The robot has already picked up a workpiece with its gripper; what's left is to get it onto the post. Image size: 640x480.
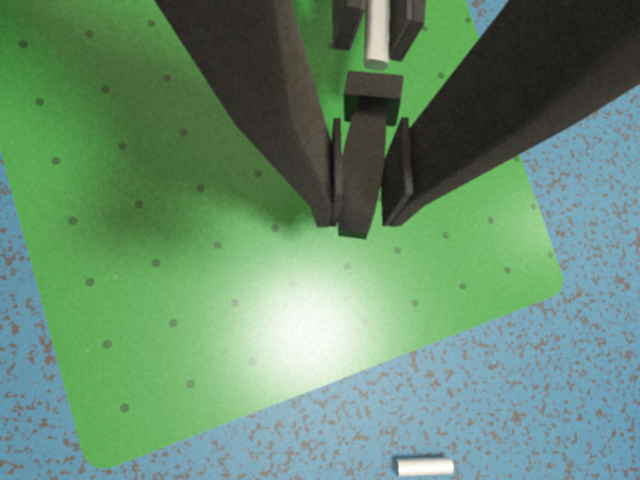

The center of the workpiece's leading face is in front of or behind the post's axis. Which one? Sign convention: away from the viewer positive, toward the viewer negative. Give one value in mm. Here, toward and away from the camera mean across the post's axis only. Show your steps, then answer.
Leading end at (374, 88), post at (375, 64)
Gap along the axis ≈ 9.0 mm
Pushed straight on, it lands at (374, 69)
Its miss has a component of 4.1 px away from the viewer
Scale that way ≈ 1.63 px/mm
Offset = 4.1 / 1.63 = 2.5 mm
Answer: +2.5

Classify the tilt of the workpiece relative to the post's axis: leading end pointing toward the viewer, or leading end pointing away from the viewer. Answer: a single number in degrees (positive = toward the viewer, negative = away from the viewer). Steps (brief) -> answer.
If it were straight, the workpiece would be seen about 55° from end-on
It's seen about 51° from end-on
Its rear end leans 55 - 51 = 4° toward the viewer, so its leading end points away from the viewer
Answer: -4

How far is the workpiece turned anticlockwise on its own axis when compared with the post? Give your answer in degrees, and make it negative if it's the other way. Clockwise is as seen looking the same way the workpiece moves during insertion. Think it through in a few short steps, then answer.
Across its leading end, its midline runs from (347, 85) to (401, 90)
Matched to the post, that would run from (348, 80) to (399, 95)
So it's rolled about 16° anticlockwise
Answer: +16

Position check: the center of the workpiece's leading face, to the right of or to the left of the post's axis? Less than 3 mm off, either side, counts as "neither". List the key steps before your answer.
Leading end at (374, 88), post at (375, 64)
Gap along the axis ≈ 9.0 mm
Pushed straight on, it lands at (374, 69)
Its miss has a component of 0.6 px to the left
Scale that way ≈ 2.45 px/mm
Offset = 0.6 / 2.45 = 0.2 mm
Answer: neither

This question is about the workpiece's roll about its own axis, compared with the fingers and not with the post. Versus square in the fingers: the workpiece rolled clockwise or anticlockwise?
Anticlockwise

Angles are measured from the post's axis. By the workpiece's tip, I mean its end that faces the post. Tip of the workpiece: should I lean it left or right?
Left.
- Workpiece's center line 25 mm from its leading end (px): (366, 140)
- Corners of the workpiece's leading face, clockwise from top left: (347, 69), (404, 74), (398, 104), (347, 100)
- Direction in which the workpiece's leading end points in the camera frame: [0.17, -0.94, 0.30]
